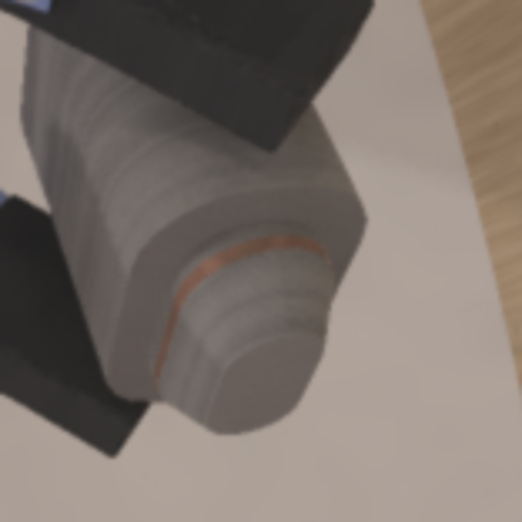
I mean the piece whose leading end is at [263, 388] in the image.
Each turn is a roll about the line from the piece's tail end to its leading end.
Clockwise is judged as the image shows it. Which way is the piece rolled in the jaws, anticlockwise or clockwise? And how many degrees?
12.3° anticlockwise

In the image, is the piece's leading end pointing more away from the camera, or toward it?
toward
